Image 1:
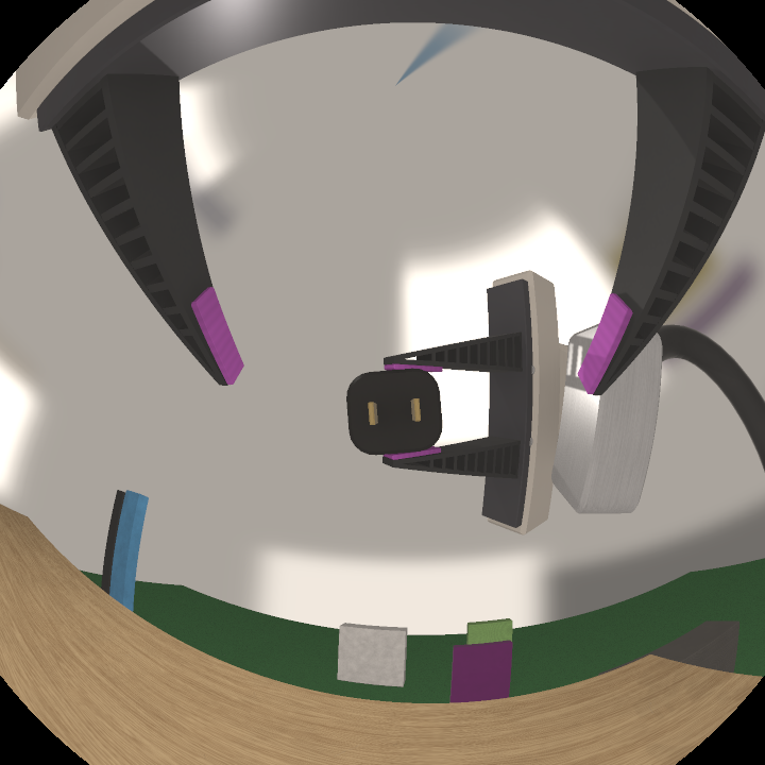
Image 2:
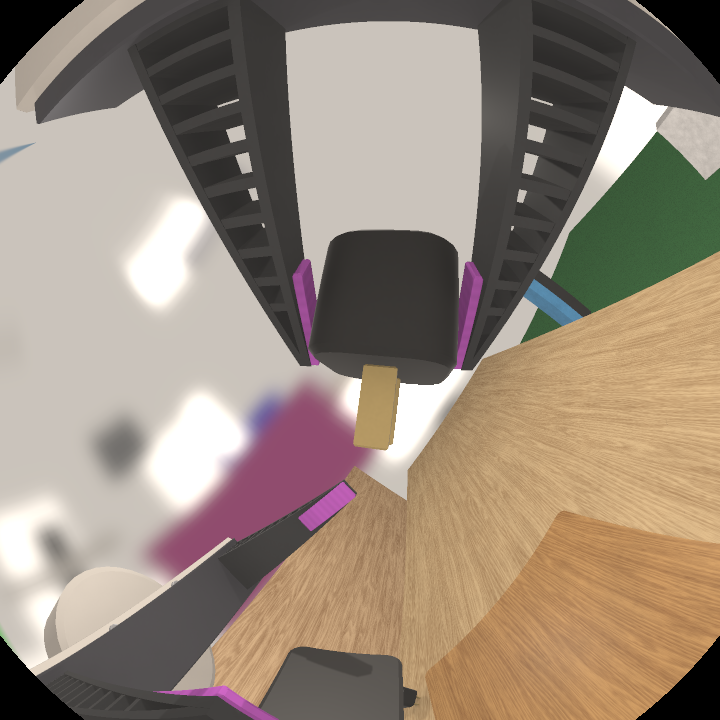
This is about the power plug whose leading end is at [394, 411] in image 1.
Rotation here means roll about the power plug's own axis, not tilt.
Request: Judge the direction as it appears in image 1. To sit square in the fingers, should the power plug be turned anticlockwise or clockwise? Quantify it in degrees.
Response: clockwise, 5.5°
